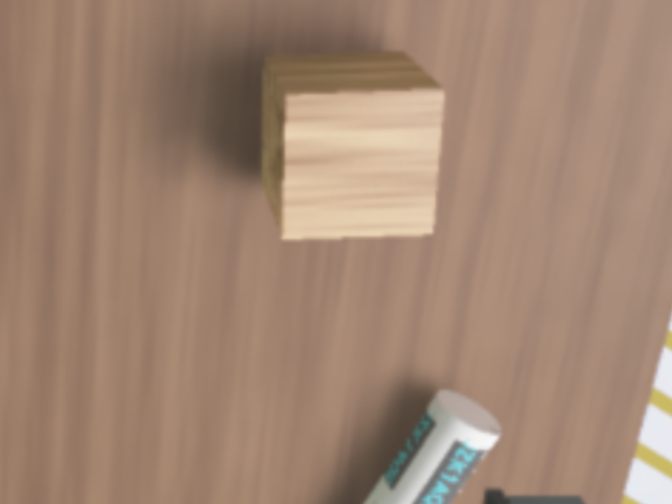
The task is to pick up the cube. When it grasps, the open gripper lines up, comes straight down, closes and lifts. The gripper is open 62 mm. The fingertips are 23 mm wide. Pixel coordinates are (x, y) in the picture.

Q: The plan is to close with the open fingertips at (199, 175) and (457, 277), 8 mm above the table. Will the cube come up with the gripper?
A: No
